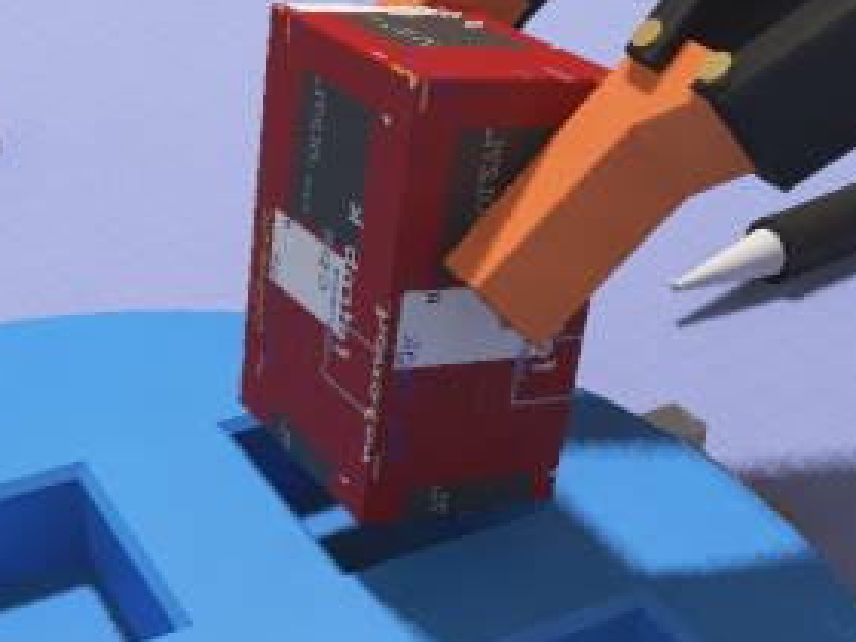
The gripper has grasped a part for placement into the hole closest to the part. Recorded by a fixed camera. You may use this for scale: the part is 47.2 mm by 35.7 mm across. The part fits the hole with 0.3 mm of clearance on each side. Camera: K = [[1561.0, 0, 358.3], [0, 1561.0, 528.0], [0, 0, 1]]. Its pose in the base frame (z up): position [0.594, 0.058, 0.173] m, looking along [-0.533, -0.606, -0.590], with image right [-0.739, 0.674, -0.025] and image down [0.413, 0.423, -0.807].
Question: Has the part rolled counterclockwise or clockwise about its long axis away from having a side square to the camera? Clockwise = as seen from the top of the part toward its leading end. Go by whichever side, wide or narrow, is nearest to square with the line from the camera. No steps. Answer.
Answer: Counterclockwise
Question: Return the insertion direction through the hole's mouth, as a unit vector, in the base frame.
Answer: [0.00, 0.00, -1.00]
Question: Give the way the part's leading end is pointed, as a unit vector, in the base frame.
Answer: [0.19, 0.01, -0.98]
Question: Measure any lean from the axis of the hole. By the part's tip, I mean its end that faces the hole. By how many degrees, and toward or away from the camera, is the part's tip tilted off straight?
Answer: 8 degrees, toward the camera.
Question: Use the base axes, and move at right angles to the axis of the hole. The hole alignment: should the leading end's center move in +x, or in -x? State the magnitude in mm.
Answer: -x, 0.7 mm
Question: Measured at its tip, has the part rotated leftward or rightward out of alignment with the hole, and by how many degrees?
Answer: Leftward, 8°
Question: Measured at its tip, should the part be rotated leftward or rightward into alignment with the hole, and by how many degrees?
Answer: Rightward, 8°
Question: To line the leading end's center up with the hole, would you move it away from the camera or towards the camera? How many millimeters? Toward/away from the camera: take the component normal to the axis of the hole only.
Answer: Away, 3.1 mm
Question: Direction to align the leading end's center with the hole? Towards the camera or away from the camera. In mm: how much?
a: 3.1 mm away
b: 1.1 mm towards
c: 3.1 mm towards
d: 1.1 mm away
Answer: a
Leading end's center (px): (389, 449)
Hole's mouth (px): (378, 462)
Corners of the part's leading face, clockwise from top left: (238, 403), (414, 384), (552, 499), (360, 527)
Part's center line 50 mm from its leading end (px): (428, 160)
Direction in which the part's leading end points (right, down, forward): [-0.11, 0.87, 0.47]
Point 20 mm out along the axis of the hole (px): (376, 362)
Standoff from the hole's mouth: 4.7 mm
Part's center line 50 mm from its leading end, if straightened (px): (385, 173)
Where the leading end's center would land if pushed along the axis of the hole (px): (390, 472)
